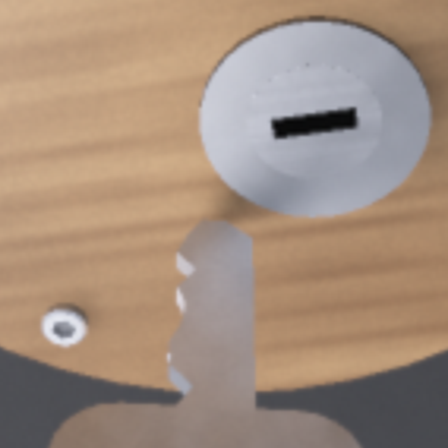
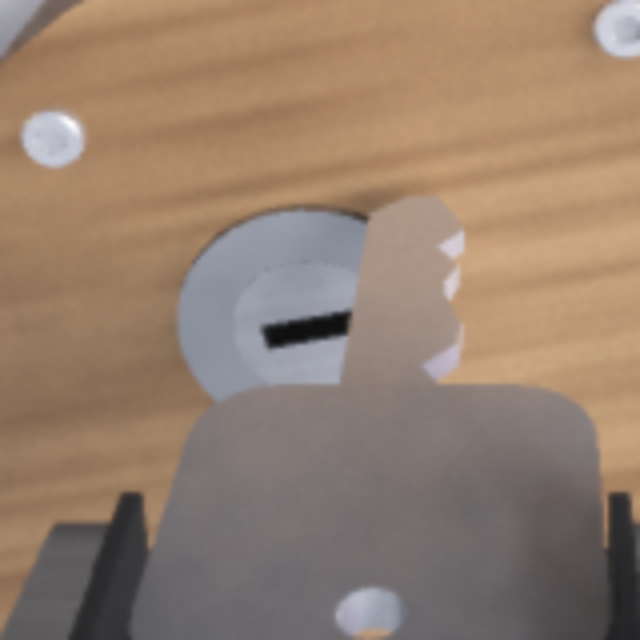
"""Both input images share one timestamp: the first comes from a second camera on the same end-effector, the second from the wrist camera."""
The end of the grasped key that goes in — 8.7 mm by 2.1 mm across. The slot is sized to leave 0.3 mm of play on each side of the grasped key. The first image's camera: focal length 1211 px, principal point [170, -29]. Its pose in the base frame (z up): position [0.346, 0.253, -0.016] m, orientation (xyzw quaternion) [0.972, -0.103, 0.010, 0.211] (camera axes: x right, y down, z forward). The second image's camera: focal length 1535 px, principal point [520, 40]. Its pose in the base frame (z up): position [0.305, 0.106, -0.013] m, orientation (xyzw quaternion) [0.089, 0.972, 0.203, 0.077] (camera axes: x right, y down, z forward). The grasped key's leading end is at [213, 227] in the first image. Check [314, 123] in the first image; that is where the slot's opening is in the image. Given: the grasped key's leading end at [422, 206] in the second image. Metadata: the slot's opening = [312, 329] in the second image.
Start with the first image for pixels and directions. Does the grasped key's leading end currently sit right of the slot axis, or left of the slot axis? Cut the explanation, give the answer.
left

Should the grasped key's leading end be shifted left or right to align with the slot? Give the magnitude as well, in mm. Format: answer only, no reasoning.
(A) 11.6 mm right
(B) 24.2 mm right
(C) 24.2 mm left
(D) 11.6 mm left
A

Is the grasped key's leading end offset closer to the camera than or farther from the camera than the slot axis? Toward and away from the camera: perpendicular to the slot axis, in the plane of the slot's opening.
farther

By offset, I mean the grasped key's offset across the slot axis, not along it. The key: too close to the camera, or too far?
Too far

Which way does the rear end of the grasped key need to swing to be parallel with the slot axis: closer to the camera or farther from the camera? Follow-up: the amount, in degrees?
0.0 degrees

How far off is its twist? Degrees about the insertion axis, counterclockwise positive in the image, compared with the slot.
-11.8

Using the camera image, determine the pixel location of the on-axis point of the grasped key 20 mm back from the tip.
[209, 353]

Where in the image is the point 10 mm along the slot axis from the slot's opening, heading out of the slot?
[320, 176]

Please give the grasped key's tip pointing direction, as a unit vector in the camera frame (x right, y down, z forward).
[0.05, -0.43, 0.90]

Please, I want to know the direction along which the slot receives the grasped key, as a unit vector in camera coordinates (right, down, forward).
[0.05, -0.43, 0.90]

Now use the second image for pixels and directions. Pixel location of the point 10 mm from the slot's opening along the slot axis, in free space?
[298, 393]

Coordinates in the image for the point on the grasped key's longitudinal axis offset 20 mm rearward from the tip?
[407, 334]

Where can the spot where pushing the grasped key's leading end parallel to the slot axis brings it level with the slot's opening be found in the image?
[423, 200]

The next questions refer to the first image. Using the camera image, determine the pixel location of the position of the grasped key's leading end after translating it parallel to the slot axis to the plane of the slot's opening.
[213, 221]
